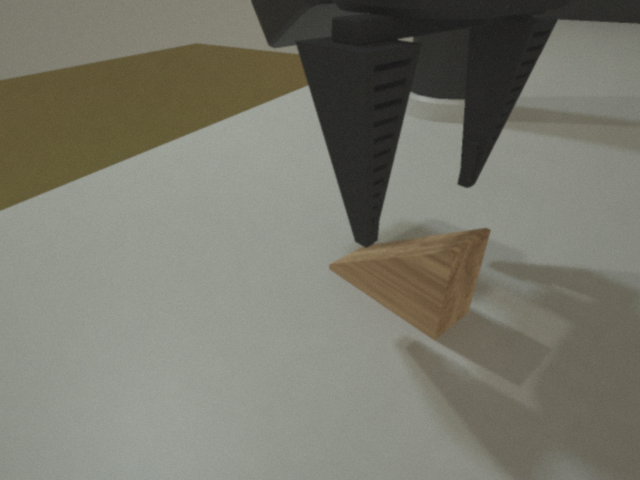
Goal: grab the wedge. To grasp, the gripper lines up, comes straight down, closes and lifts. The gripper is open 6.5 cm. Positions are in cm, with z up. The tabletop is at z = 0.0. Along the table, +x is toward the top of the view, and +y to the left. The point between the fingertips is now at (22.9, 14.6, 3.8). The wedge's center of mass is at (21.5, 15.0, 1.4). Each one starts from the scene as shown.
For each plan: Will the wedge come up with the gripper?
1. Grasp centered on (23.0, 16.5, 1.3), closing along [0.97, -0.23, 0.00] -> No
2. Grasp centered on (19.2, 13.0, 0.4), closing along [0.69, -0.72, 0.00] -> No
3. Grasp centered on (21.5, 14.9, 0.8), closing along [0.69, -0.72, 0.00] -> Yes
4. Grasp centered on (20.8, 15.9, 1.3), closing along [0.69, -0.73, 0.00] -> Yes
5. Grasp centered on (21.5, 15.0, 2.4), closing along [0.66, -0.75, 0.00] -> Yes
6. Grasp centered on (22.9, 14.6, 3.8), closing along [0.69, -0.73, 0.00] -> No
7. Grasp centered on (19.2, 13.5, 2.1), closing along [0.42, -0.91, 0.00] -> No
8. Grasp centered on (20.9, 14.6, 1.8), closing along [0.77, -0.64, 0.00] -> Yes
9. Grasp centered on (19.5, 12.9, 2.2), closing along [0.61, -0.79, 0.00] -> No
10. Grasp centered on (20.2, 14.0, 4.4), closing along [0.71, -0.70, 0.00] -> No
